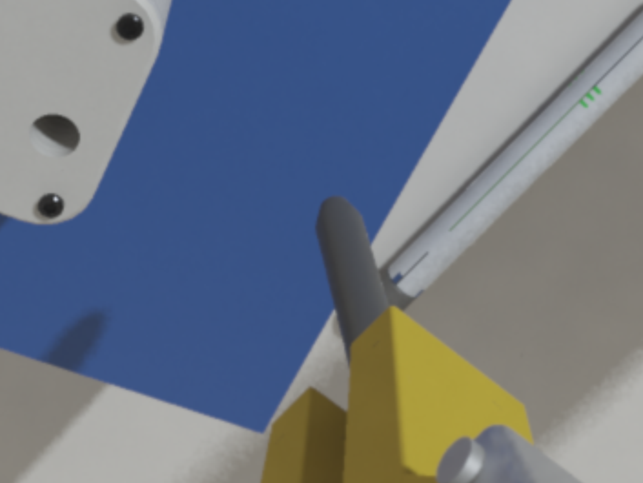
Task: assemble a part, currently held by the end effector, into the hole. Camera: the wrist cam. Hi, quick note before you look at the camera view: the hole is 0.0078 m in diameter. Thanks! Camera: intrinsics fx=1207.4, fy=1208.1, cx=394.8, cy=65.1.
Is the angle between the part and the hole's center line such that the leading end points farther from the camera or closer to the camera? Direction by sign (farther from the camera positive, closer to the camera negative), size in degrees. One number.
-3
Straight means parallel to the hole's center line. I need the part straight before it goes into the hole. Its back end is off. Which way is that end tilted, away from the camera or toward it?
Away from the camera.
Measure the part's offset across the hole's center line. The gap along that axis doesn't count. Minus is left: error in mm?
44.1 mm
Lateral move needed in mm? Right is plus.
-44.1 mm
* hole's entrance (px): (54, 135)
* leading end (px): (334, 208)
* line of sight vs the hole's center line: 31°
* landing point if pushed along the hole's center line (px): (333, 178)
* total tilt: 9°
